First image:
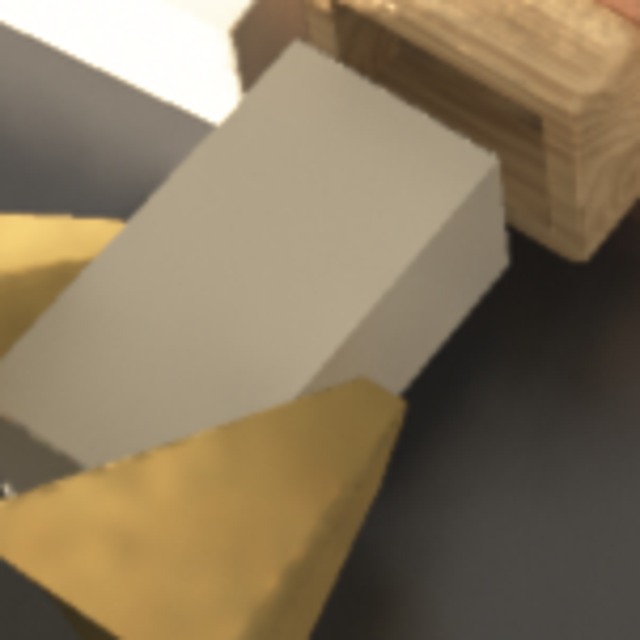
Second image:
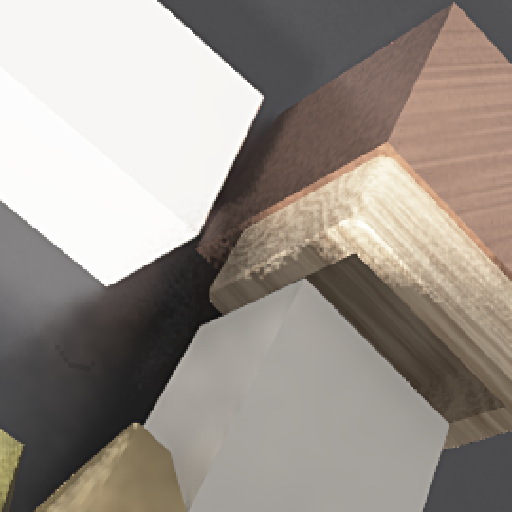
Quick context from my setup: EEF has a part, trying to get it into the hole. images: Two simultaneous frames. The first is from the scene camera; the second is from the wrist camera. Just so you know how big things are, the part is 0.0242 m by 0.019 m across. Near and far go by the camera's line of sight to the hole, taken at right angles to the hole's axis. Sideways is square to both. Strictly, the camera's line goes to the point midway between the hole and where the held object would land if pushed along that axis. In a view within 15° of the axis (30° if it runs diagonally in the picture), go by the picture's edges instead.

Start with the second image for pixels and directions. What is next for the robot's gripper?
Move the part 4.2 mm right and 2.5 mm toward the camera. Then guide it straight in.
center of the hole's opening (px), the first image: (441, 113)
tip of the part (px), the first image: (405, 149)
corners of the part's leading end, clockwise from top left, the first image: (298, 36), (501, 156), (510, 261), (315, 143)
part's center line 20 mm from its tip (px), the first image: (275, 298)
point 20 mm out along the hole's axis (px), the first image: (311, 262)
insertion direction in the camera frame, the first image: [0.56, -0.63, 0.54]
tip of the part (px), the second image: (321, 371)
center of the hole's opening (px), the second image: (368, 354)
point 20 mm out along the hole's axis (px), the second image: (310, 498)
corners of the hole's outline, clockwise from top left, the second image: (241, 306), (355, 252), (506, 406), (381, 444)
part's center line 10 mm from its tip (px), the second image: (291, 440)
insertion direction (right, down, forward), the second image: [0.40, -0.55, 0.73]
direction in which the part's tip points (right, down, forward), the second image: [0.40, -0.55, 0.73]
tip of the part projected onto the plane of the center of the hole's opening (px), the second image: (330, 351)
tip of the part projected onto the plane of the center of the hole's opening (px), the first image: (425, 126)
